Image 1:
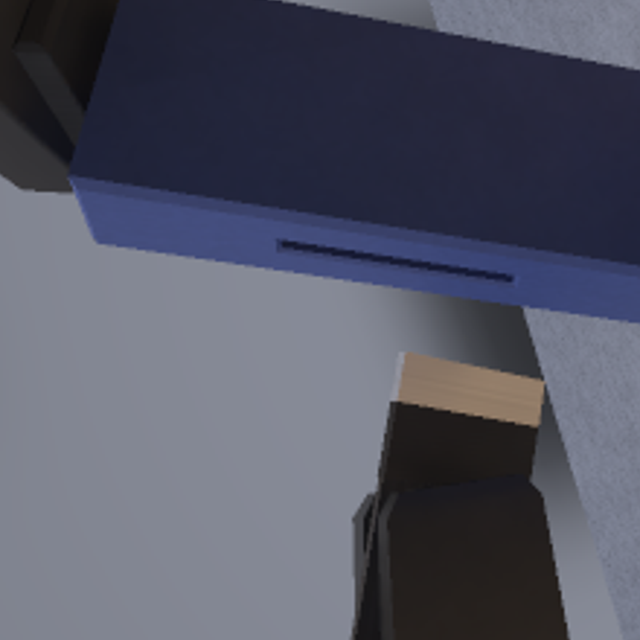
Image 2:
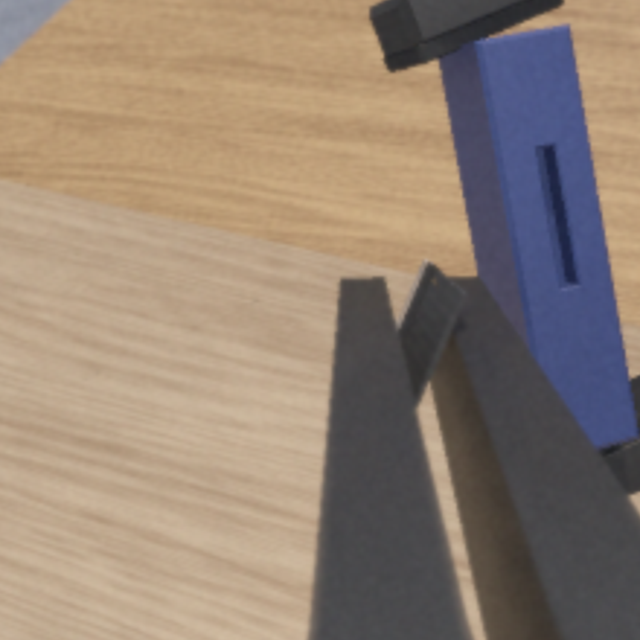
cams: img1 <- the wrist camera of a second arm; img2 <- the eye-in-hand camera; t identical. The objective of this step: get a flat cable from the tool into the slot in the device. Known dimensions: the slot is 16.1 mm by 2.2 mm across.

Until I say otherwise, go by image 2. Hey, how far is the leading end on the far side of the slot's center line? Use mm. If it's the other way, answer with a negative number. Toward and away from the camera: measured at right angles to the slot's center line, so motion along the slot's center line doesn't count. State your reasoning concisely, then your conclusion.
Image 2: leading end at [400, 322], slot at [558, 217]
Image 1: leading end at [475, 367], slot at [399, 264]
Let g be the gap along the axis, d the offset away from image 2's camera, and s the offset downward in image 2
s ≈ 15.3 mm
In image 2 it looks -16.0 mm out along the axis: 0.36 g + 0.92 d - 0.13 s = -16.0
In image 1 it looks 7.6 mm out along the axis: 0.94 g - 0.3 d + 0.14 s = 7.6
Solving: g = 0.8 mm, d = -15.6 mm
So: -15.6
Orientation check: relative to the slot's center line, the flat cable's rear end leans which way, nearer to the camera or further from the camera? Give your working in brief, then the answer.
Leading end at [400, 322]
20 mm back along its center line: [419, 353]
If it were straight, that would be at [452, 345]
The difference has a component of 28.7 px nearer to the camera
At about 10.08 px/mm, that's 28.7 / 10.08 = 2.8 mm
Its rear end leans asin(2.8 / 20) = 8° that way, so its leading end points further from the camera
So: nearer
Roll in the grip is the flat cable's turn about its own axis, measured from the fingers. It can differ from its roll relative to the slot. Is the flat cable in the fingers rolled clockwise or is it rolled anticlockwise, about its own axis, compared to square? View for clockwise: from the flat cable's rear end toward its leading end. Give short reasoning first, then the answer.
Across its leading end, its midline runs from [374, 383] to [427, 259]
Square in the fingers, that would run from [400, 388] to [400, 254]
So it's rolled about 23° clockwise
So: clockwise
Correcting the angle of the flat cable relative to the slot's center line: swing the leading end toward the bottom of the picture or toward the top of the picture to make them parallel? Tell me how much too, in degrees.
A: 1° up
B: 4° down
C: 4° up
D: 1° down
B
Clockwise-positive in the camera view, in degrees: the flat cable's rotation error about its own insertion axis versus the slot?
34°
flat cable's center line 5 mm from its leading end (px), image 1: [465, 426]
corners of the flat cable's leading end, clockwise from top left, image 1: [398, 351], [405, 351], [545, 381], [538, 381]
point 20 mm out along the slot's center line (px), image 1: [347, 553]
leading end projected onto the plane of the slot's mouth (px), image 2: [398, 321]
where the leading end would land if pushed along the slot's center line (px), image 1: [476, 357]
